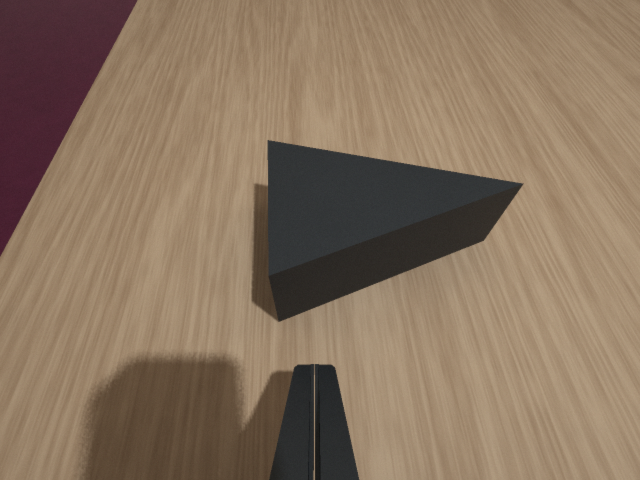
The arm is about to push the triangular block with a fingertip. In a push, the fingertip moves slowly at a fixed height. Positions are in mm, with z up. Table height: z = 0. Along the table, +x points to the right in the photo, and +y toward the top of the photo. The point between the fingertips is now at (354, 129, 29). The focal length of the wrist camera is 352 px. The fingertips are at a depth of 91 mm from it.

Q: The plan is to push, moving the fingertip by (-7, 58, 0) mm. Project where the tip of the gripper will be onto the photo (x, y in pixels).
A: (296, 200)

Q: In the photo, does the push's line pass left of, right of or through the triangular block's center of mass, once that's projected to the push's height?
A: Left of it

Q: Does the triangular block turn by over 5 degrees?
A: Yes
